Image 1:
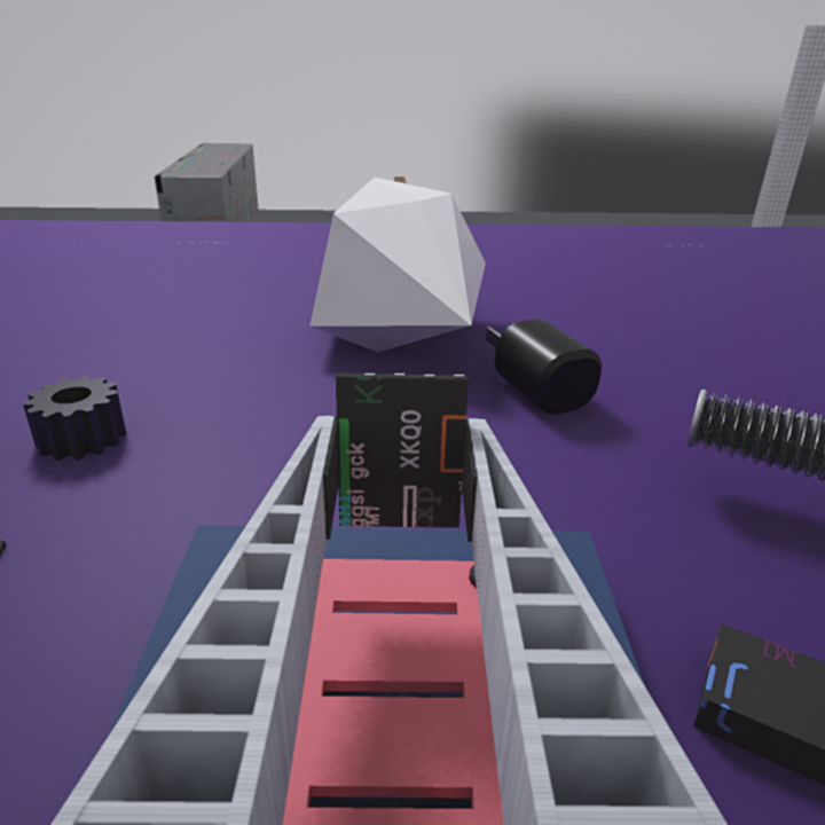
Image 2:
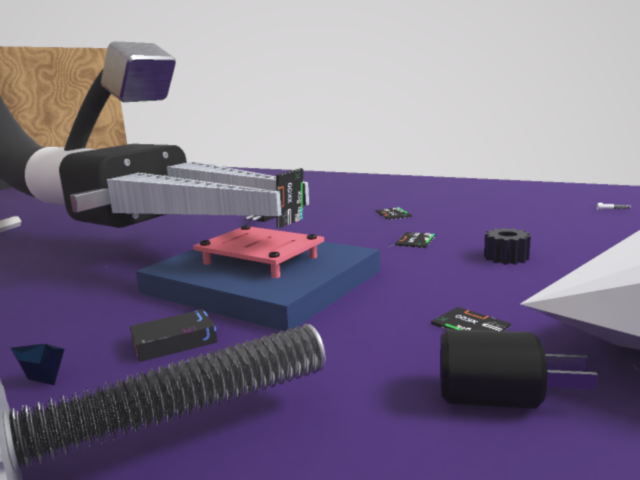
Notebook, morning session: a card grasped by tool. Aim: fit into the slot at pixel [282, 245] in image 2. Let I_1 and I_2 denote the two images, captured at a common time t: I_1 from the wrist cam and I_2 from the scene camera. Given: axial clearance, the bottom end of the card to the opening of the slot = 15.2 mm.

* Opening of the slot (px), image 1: x=395, y=607
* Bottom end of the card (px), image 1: x=399, y=524
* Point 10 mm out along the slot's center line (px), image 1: x=395, y=570
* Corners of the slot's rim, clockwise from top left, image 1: x=333, y=600, x=457, y=602, x=458, y=614, x=331, y=613
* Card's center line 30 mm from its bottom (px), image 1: x=402, y=386
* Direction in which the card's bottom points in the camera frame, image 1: [-0.02, 0.91, 0.41]
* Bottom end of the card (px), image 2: x=289, y=223
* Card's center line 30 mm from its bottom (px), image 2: x=290, y=174
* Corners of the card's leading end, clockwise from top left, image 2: x=276, y=228, x=299, y=218, x=302, y=219, x=279, y=228
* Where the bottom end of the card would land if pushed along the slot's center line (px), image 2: x=291, y=247
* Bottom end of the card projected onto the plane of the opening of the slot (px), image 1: x=398, y=581

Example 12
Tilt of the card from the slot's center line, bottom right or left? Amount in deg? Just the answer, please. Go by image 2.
Left, 4°

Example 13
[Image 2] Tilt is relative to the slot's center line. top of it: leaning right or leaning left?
right

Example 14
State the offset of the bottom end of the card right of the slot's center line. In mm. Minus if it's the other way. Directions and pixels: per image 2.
5.7

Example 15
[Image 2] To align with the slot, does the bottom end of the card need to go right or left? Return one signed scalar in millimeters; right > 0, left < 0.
-5.7

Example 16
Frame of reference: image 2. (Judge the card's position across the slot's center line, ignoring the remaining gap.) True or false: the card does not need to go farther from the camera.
False

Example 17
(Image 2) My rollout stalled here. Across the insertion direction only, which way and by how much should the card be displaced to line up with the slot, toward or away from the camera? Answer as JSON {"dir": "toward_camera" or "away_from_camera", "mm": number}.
{"dir": "away_from_camera", "mm": 5.1}

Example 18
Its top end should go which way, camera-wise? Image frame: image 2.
Away from the camera.

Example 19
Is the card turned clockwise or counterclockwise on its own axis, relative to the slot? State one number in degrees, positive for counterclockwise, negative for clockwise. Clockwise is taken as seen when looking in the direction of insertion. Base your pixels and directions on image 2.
0

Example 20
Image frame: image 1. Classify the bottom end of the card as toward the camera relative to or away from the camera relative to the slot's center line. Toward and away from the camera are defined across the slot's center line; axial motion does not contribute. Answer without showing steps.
Away

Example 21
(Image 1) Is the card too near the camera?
No
